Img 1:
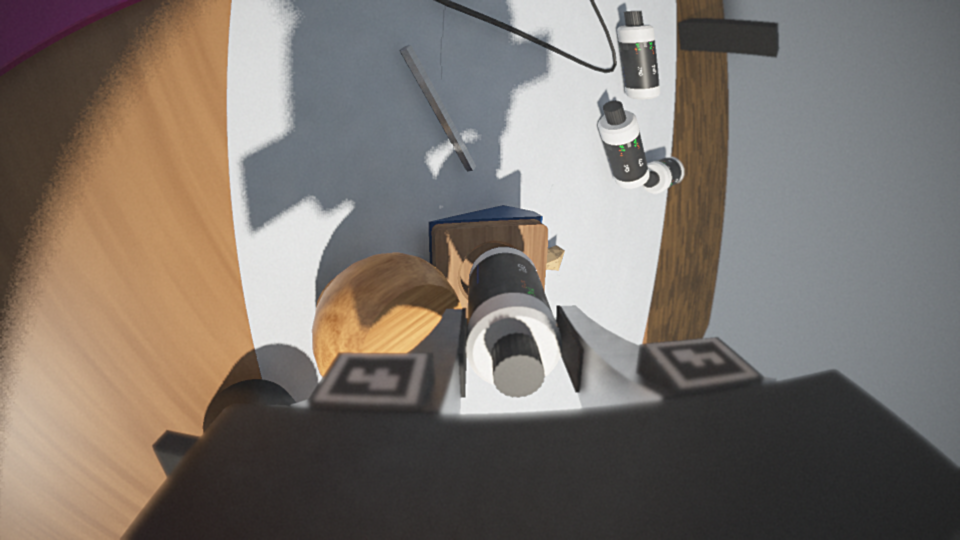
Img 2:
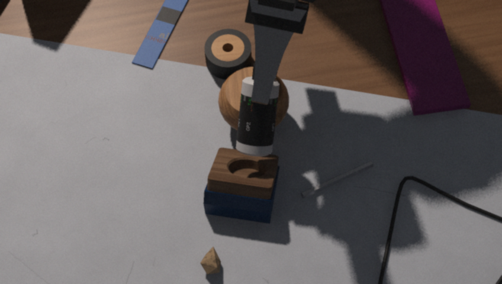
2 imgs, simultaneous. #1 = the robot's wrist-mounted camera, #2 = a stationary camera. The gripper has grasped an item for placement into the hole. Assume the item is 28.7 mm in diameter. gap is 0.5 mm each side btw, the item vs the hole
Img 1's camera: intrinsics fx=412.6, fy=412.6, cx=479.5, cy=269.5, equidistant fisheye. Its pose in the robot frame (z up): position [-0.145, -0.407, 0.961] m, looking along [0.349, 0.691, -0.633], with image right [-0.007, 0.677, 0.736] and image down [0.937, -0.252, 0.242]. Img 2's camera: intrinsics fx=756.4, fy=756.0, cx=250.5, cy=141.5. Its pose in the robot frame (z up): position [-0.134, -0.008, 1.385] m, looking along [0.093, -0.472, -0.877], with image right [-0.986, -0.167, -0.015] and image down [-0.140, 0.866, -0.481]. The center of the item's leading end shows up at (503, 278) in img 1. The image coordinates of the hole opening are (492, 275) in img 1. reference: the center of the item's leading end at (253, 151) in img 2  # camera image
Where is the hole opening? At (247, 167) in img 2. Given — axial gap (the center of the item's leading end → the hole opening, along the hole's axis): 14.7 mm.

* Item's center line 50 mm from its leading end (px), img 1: (513, 340)
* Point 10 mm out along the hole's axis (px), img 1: (499, 283)
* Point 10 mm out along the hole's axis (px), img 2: (248, 156)
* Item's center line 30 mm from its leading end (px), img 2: (257, 114)
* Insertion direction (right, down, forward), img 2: [-0.08, 0.88, 0.48]
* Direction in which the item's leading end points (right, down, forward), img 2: [-0.10, 0.96, 0.26]
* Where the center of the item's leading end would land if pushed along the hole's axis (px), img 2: (252, 167)
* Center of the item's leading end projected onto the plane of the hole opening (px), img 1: (493, 266)
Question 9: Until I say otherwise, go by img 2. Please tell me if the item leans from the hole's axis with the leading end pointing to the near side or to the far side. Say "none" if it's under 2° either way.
Near side
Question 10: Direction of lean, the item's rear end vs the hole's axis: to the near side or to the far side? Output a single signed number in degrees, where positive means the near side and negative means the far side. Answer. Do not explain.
-14
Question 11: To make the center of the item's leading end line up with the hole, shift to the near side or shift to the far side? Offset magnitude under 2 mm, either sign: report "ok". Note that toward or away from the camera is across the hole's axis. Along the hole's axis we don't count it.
ok
